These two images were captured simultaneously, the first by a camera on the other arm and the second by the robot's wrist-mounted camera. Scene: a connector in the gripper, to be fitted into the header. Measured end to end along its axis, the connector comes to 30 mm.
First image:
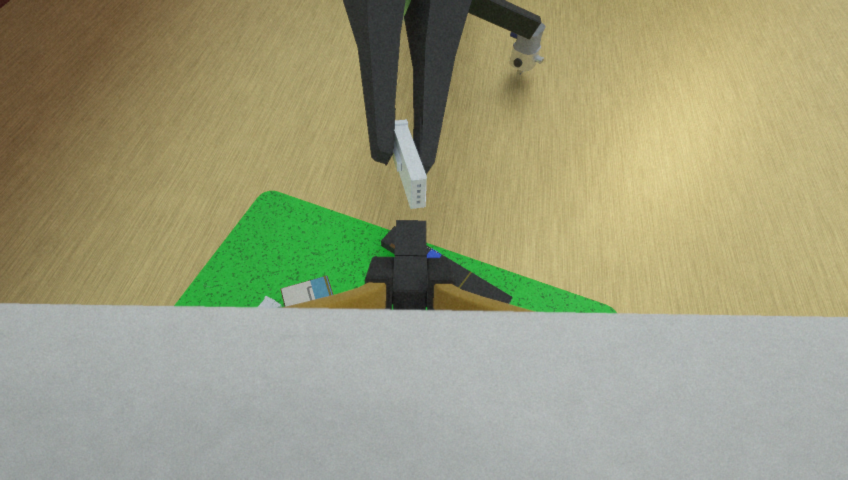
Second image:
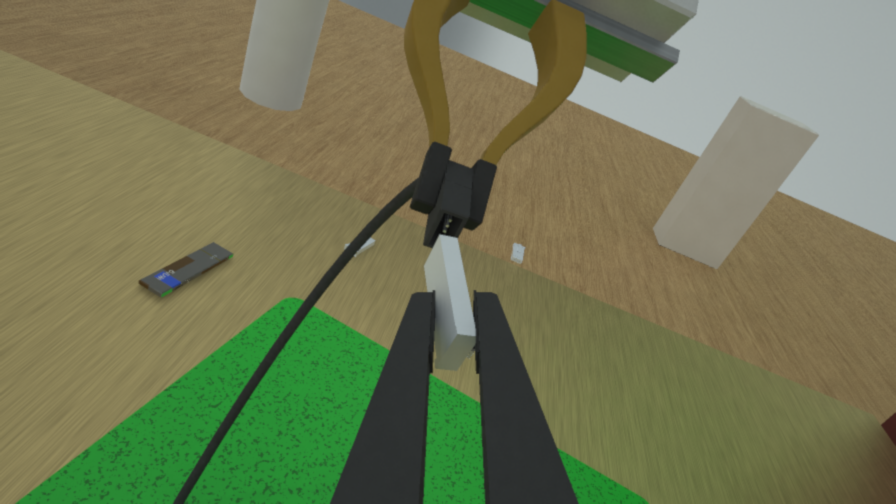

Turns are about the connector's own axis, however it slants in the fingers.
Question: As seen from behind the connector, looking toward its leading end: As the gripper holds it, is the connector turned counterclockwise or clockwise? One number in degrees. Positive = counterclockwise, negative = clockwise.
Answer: -21.8
